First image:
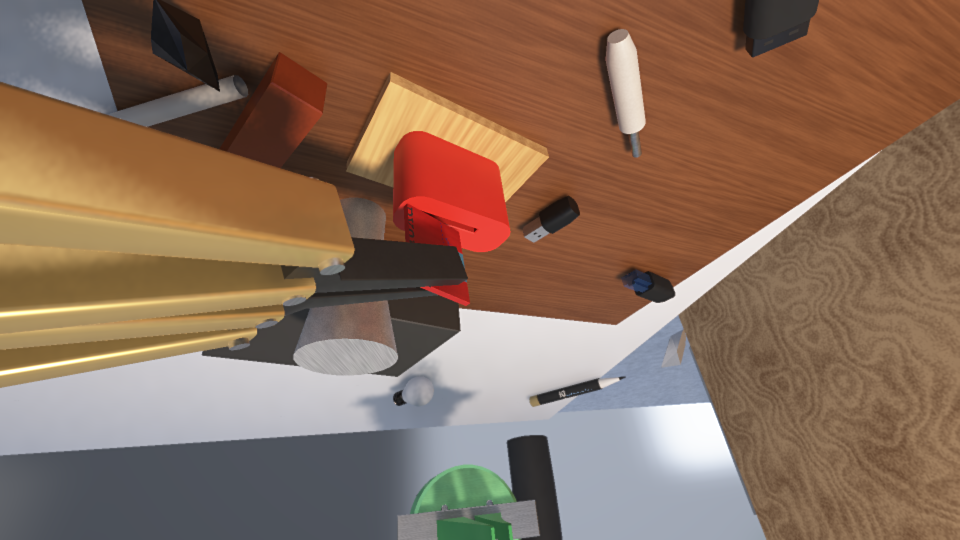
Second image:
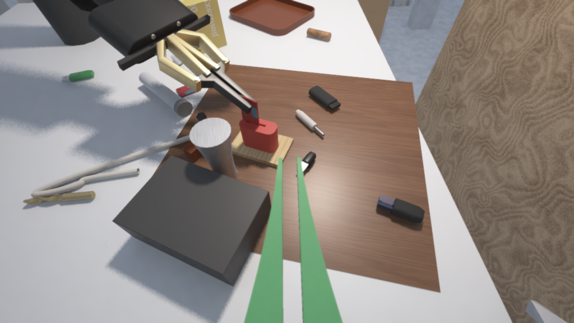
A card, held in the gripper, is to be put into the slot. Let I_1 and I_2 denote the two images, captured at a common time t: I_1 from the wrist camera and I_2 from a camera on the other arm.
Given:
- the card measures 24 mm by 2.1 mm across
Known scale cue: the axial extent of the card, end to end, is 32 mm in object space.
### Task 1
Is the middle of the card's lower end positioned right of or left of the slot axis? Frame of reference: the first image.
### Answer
Left

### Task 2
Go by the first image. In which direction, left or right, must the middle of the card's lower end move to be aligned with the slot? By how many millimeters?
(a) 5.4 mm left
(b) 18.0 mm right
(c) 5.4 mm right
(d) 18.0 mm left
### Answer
c

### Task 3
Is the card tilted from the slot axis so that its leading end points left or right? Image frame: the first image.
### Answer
Left

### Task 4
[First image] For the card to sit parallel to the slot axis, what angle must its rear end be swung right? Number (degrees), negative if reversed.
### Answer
-2

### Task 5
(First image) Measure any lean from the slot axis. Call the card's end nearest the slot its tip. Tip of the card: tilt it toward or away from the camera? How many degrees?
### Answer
Toward, 5°

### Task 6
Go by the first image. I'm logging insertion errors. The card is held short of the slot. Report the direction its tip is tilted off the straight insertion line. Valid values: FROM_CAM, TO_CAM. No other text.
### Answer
FROM_CAM

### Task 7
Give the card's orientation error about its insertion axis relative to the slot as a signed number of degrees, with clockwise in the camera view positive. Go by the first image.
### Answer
13°

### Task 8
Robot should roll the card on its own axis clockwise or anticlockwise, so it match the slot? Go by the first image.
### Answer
anticlockwise

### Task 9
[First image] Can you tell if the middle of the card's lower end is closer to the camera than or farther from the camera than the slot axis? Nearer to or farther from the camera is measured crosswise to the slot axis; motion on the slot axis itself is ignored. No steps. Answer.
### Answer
Closer

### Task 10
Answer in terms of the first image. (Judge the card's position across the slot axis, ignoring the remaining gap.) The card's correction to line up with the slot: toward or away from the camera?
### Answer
Away
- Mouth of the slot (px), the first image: (447, 222)
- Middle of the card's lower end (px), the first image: (432, 219)
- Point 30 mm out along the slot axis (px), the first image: (453, 294)
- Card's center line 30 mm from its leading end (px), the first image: (440, 288)
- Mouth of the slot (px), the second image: (255, 123)
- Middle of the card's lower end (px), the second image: (250, 122)
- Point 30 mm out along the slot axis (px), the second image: (252, 102)
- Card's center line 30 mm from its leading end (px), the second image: (248, 99)
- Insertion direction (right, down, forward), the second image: [0.03, 0.61, 0.79]
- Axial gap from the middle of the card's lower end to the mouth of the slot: 0.5 mm
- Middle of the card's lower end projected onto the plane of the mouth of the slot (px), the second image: (251, 122)
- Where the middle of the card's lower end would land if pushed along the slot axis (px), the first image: (432, 218)

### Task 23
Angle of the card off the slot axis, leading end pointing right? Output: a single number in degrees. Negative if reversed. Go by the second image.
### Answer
-3

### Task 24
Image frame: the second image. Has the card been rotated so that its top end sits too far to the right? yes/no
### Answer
yes

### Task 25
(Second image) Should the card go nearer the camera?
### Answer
Yes
